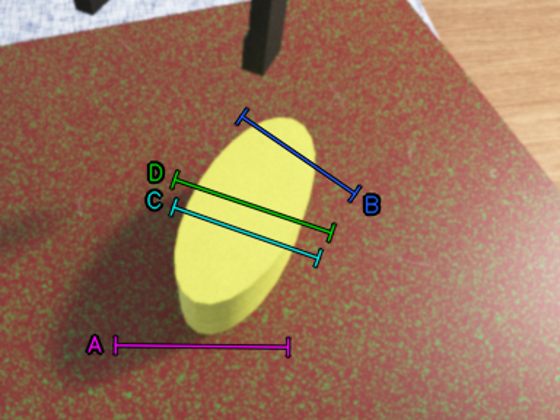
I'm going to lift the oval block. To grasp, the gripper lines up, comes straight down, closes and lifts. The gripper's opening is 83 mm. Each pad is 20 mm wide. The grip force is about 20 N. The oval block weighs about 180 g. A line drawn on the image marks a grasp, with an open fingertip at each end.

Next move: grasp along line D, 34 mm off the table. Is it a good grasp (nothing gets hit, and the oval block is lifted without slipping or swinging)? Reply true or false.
true
